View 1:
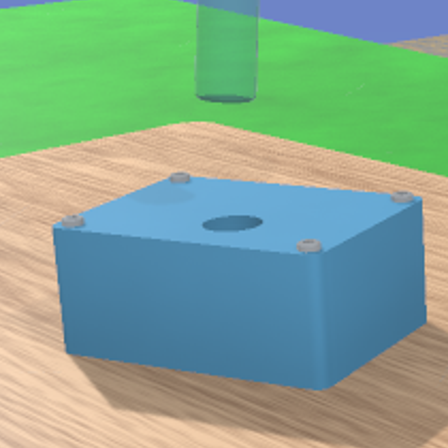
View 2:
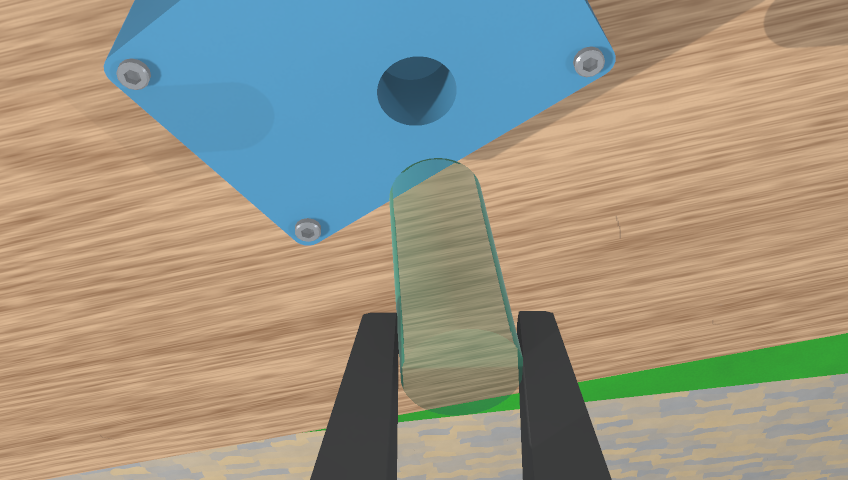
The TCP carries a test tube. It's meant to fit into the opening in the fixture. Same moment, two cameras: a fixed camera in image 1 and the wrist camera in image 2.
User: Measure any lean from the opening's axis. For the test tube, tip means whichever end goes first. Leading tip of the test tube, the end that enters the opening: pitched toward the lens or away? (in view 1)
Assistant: Toward the lens
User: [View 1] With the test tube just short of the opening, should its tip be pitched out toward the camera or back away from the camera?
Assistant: Back away from the camera
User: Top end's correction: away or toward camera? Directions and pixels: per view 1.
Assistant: toward
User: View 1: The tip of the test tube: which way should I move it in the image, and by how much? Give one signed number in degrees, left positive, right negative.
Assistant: -6°
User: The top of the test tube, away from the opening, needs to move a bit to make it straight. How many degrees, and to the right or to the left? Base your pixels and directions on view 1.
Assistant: 6° to the left
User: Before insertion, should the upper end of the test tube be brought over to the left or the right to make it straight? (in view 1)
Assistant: left
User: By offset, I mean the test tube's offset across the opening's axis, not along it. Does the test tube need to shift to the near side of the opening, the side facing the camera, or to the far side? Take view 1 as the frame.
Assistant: far
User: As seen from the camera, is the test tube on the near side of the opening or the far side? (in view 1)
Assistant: near
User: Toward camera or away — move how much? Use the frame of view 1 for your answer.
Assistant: 1 mm away from the camera.
